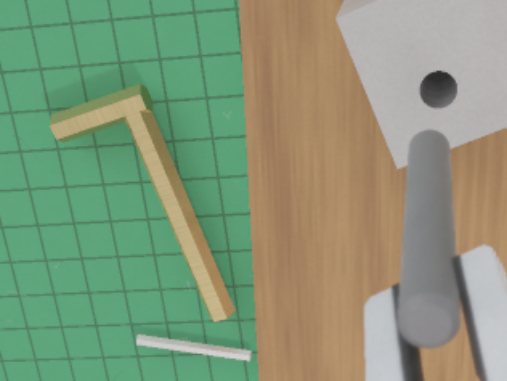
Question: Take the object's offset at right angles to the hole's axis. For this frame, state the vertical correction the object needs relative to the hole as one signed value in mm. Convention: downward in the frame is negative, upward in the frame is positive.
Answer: -3.4 mm

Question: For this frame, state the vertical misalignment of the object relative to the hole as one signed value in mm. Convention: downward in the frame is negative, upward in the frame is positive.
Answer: +3.4 mm

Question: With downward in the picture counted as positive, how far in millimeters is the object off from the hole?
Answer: -3.4 mm

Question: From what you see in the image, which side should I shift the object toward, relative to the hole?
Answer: The right
